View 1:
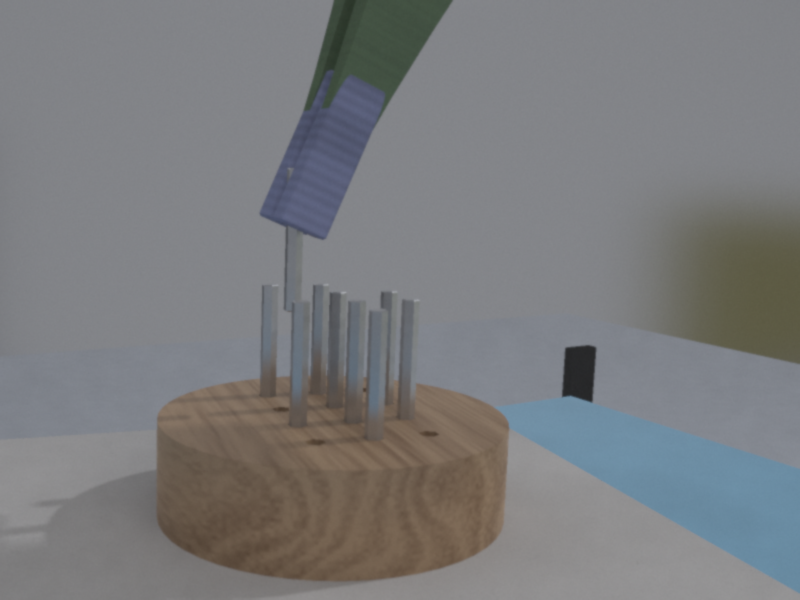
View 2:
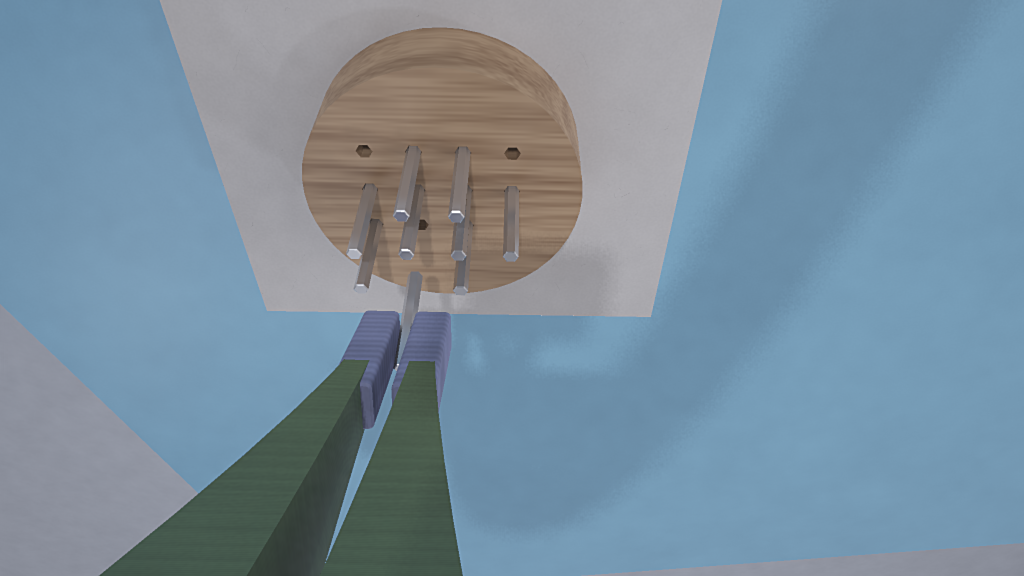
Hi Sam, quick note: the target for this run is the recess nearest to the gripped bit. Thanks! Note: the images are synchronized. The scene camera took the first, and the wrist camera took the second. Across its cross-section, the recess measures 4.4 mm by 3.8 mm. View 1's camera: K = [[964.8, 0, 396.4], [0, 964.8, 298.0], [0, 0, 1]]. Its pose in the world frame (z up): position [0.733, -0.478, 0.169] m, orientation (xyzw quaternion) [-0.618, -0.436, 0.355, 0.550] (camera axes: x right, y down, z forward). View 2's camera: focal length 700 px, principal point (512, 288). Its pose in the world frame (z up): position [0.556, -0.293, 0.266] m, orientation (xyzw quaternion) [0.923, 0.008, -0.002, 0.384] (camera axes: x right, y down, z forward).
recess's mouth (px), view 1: (282, 409)
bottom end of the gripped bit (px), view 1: (292, 310)
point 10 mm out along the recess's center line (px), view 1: (283, 365)
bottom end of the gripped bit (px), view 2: (415, 275)
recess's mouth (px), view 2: (421, 224)
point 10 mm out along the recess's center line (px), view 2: (417, 248)
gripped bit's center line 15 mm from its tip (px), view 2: (409, 317)
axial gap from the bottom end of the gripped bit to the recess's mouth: 22.4 mm
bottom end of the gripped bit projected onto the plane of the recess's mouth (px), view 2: (423, 220)
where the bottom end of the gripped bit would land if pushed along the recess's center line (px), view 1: (289, 409)
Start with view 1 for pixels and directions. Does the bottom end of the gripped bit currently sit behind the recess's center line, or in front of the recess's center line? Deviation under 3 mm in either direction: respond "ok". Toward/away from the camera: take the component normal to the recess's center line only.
ok
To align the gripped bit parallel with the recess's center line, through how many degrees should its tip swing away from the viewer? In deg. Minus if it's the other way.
0
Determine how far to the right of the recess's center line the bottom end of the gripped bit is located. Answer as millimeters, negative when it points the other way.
1.7
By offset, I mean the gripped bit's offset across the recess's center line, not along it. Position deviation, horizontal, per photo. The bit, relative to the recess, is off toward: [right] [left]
Right
